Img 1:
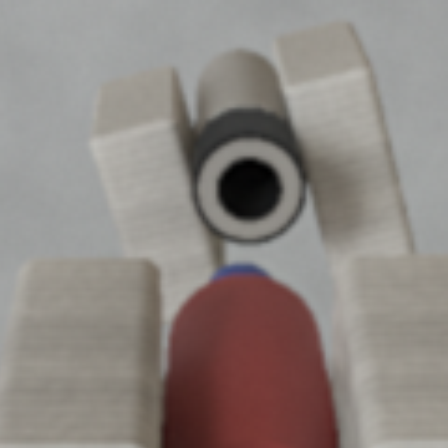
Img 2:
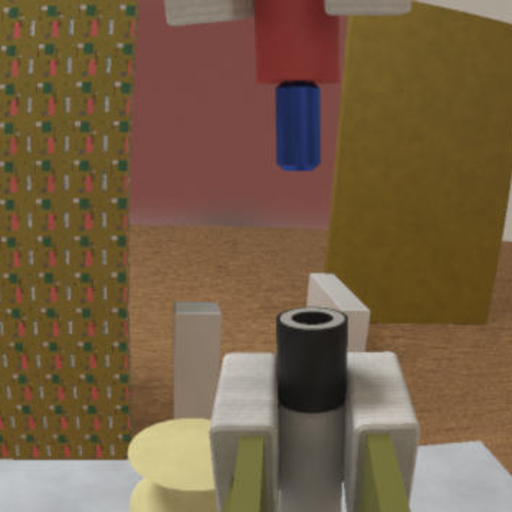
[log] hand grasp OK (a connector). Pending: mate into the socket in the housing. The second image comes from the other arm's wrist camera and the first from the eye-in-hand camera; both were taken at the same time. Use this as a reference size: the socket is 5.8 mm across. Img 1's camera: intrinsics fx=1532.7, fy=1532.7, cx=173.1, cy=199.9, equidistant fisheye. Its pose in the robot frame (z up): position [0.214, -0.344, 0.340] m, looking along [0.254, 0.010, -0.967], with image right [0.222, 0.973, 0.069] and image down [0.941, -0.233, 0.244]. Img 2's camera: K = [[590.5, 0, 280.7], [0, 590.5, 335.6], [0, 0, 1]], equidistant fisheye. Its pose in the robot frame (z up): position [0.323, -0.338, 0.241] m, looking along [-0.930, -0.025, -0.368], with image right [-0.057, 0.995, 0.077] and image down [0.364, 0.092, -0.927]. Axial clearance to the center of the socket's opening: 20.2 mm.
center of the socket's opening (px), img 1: (249, 189)
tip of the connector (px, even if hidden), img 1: (241, 295)
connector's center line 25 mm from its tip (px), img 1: (249, 430)
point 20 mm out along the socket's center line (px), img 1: (256, 257)
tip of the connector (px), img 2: (298, 170)
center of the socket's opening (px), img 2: (312, 318)
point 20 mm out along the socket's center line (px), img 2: (312, 169)
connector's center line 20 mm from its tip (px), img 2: (296, 10)
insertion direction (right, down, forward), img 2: [0.01, 0.94, 0.35]
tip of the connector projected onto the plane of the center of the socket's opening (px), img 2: (299, 324)
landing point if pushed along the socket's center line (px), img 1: (237, 221)
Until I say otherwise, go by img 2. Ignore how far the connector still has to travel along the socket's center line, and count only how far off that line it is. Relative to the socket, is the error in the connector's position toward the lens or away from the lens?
Toward the lens
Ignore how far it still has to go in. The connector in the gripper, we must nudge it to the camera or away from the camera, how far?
Away from the camera, 2.5 mm.
